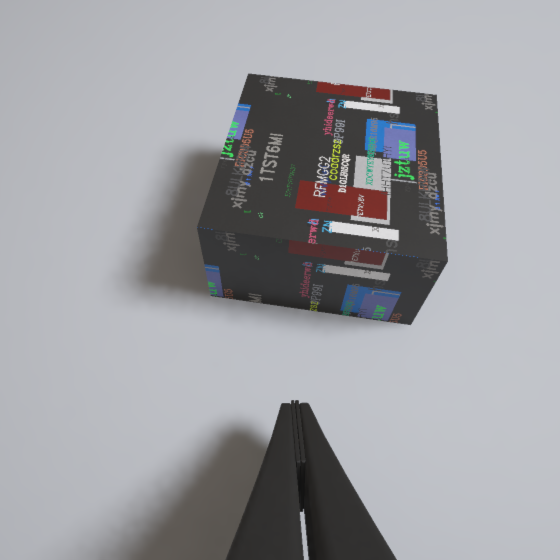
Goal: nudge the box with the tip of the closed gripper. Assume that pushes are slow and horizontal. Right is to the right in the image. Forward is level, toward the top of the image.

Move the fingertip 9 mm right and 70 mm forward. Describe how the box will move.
It slides along with almost no turn.

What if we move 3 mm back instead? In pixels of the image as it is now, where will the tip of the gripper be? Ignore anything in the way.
(294, 431)

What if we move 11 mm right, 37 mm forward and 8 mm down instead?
(320, 326)
